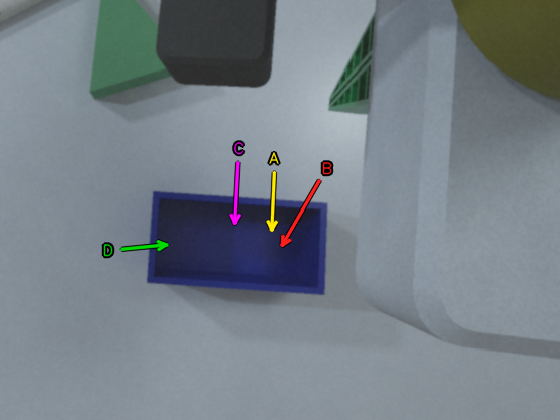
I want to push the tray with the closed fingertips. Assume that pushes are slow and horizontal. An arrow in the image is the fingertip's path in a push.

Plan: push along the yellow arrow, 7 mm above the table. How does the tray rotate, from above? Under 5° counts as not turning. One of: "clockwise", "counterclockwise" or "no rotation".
clockwise
